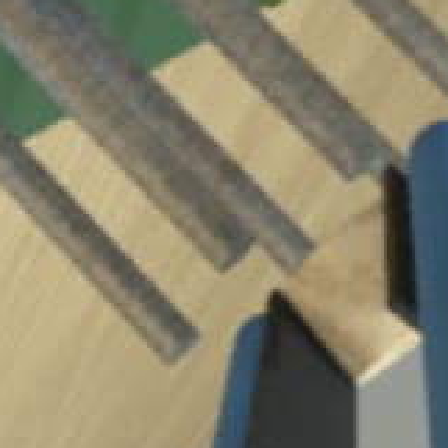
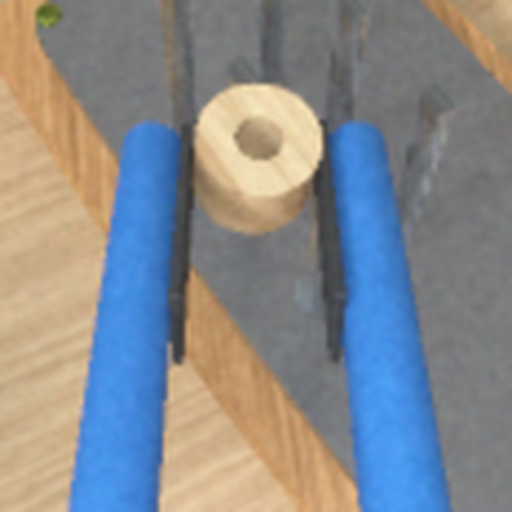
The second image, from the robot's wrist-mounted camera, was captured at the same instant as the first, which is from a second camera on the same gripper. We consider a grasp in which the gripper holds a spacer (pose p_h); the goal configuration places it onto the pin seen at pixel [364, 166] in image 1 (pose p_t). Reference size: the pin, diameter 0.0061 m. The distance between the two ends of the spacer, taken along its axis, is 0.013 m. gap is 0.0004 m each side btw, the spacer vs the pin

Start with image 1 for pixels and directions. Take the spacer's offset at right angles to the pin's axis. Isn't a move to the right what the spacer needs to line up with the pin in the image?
Yes
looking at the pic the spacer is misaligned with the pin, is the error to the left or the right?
to the left
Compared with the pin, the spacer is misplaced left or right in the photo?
Left
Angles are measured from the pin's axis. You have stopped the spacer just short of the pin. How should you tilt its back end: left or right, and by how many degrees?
Right, 5°
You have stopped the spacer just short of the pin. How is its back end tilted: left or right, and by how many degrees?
Left, 5°
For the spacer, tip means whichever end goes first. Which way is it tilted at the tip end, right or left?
right
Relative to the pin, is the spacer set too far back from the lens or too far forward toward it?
Too far forward toward the lens, 25 mm.
